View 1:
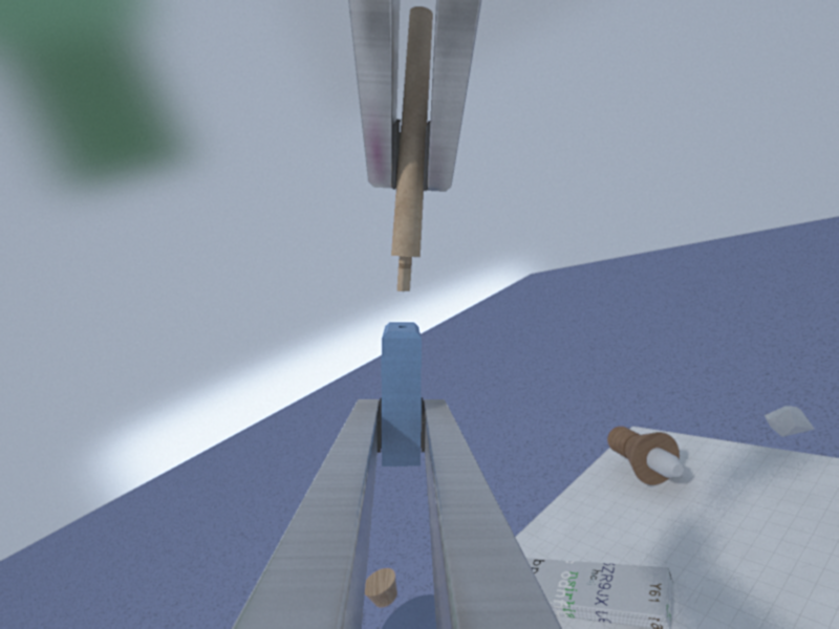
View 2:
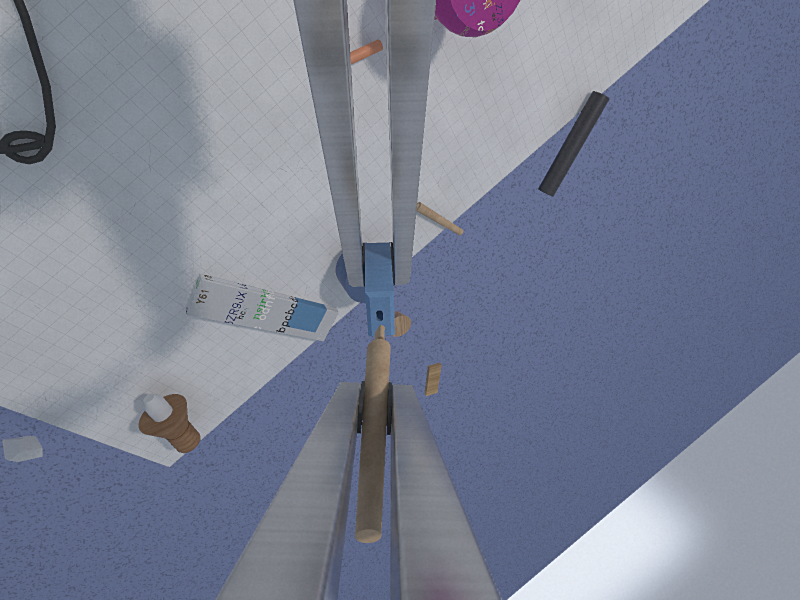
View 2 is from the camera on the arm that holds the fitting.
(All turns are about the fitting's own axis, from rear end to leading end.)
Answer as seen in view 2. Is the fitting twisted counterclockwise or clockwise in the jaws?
Clockwise
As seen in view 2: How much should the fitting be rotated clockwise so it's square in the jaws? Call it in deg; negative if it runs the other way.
-24
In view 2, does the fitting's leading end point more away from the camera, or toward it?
Away
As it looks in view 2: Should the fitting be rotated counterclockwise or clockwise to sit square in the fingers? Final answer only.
Counterclockwise
